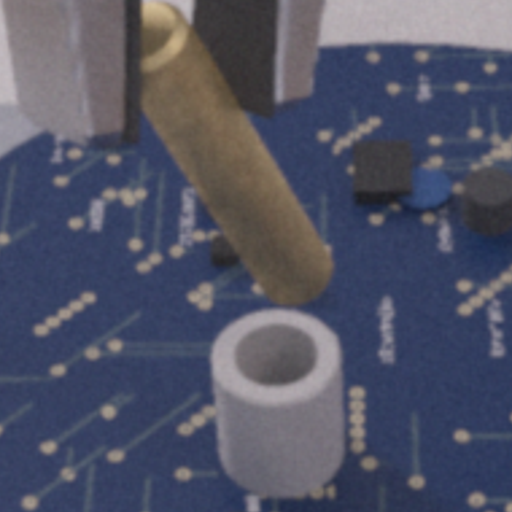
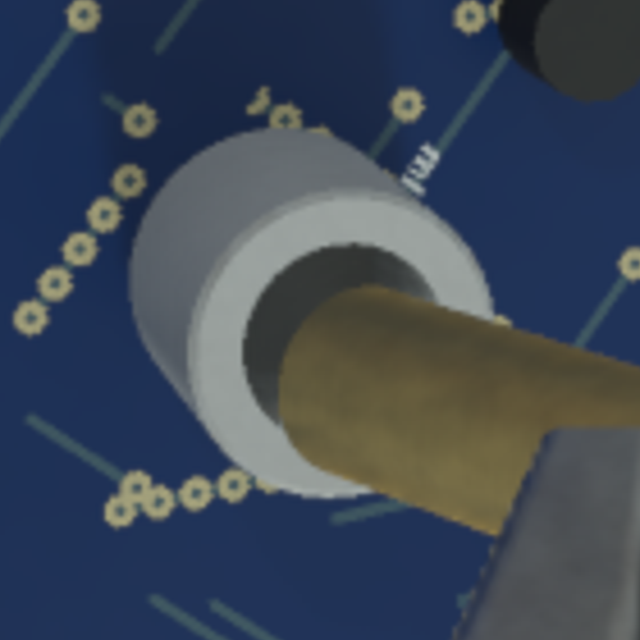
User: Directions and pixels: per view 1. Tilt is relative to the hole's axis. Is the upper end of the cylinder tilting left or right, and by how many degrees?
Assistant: Left, 17 degrees

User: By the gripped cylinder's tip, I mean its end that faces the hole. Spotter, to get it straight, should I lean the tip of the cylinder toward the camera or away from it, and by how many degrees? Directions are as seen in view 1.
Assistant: Toward the camera, 12°

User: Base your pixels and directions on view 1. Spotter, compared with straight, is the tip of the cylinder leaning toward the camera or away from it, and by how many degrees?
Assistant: Away from the camera, 12°

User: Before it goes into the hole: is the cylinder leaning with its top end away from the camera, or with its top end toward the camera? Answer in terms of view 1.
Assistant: toward

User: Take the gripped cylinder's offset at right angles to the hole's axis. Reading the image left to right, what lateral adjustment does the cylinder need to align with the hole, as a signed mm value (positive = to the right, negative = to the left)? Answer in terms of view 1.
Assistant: -3.1 mm

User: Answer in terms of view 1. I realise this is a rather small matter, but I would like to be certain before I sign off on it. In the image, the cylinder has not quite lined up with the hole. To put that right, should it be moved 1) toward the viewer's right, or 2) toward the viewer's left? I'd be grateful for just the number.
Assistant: 2

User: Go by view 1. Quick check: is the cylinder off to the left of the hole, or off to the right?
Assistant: It's off to the right.
